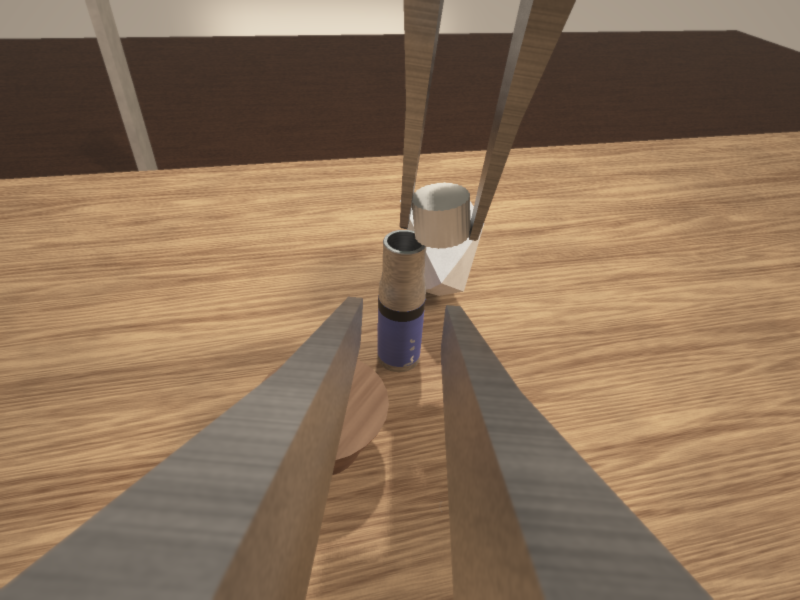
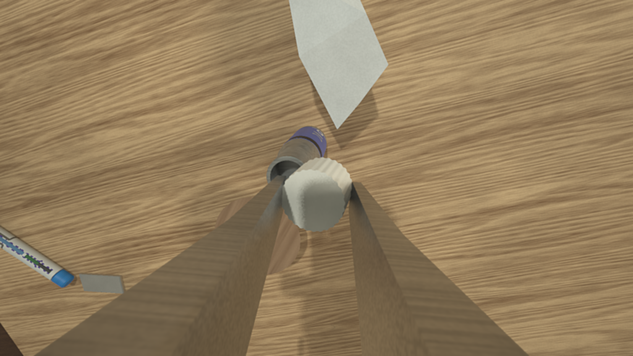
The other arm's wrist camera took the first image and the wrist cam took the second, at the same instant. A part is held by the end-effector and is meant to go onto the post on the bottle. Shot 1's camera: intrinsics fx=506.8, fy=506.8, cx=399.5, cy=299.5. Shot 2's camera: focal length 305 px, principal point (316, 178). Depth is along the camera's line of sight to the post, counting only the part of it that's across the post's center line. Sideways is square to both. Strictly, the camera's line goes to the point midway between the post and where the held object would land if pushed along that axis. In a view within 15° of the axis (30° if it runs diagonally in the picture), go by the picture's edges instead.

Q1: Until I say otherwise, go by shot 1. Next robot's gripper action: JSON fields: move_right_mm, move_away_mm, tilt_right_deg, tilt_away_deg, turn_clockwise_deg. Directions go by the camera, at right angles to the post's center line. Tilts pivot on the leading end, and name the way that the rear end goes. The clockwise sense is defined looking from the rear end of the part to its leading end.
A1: {"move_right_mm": -15.2, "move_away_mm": 0.2, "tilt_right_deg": 9, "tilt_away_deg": 0, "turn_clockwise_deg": 0}
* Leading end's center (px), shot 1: (442, 233)
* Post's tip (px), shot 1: (405, 241)
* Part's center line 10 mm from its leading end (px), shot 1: (441, 211)
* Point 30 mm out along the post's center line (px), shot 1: (408, 174)
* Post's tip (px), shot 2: (287, 178)
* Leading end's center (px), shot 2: (323, 185)
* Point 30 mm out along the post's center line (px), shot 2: (269, 207)
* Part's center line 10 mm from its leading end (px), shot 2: (317, 194)
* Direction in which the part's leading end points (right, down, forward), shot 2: [0.26, -0.30, 0.92]
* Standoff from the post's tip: 5.5 mm
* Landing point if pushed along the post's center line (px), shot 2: (324, 181)
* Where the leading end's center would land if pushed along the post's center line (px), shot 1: (441, 244)
